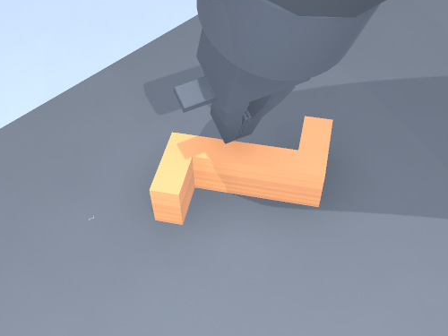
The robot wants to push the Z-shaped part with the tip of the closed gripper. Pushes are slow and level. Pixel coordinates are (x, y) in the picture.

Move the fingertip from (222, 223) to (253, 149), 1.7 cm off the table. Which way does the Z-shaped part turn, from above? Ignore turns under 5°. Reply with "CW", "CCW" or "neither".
neither
